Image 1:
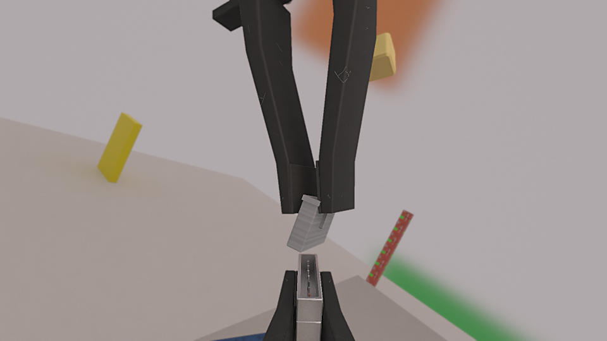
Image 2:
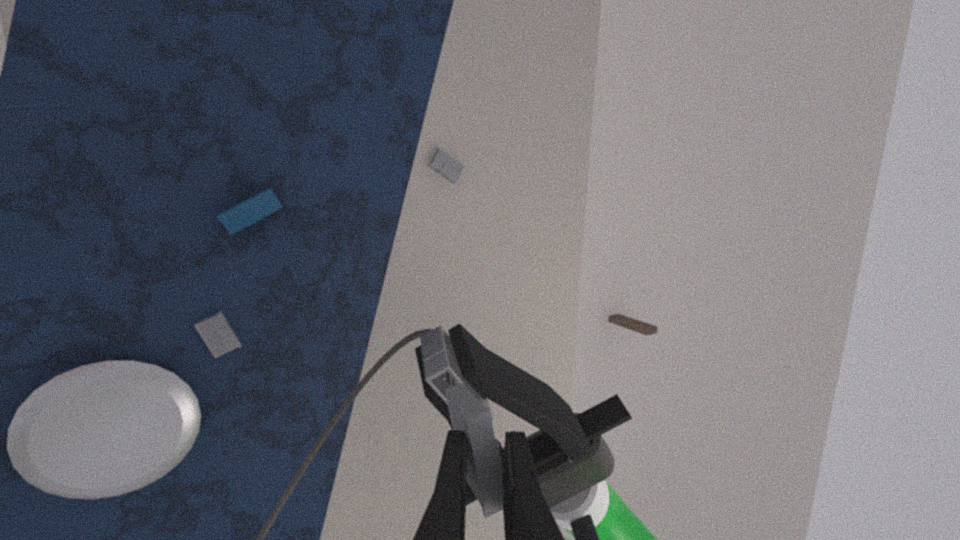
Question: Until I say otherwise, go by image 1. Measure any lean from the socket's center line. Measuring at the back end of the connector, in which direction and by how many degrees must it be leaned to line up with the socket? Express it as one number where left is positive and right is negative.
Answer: +18°

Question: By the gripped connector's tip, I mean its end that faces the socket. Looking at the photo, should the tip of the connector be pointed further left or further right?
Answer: It should be pointed further right.

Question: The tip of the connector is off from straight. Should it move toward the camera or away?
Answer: away

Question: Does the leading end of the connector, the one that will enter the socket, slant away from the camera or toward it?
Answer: toward

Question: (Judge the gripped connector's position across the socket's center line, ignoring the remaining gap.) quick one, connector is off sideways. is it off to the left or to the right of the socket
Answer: to the left

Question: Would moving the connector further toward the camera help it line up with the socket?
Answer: Yes

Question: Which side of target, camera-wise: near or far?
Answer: Far.
